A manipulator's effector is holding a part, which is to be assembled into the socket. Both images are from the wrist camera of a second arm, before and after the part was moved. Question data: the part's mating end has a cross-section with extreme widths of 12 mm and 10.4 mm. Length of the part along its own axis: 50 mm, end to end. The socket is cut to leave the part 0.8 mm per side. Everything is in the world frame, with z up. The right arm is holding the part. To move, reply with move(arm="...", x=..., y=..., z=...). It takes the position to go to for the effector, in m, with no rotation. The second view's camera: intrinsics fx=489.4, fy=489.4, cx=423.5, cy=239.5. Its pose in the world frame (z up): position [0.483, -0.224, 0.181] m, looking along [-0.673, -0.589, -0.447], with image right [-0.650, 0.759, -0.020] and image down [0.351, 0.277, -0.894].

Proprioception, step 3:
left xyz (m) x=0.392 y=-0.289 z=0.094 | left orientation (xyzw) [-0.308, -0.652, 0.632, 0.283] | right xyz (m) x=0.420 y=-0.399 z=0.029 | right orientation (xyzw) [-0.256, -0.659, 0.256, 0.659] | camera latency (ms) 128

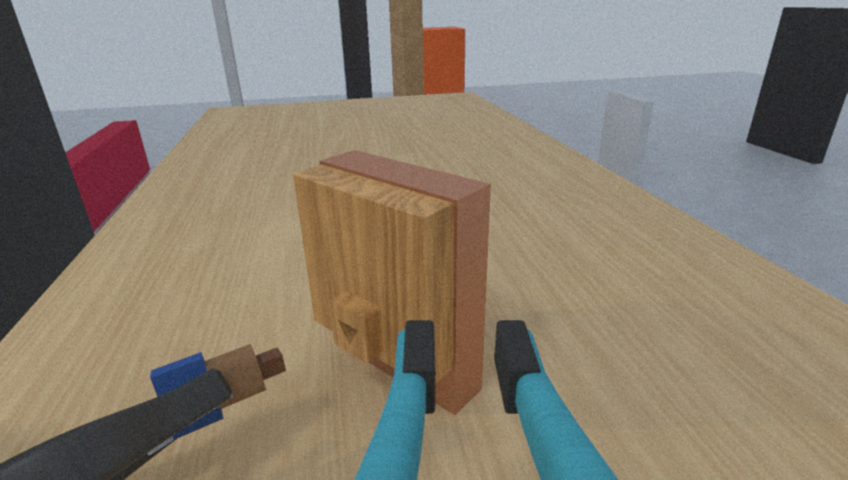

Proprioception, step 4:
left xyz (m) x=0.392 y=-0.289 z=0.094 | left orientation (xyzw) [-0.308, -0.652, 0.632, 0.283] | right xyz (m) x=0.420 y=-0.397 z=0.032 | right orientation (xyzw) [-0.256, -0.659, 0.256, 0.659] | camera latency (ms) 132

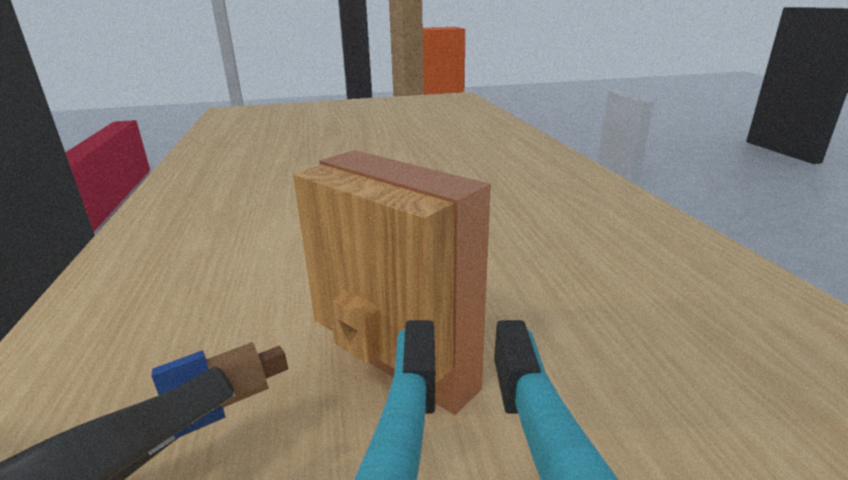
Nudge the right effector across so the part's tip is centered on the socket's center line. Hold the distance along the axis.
move(arm="right", x=0.420, y=-0.390, z=0.031)
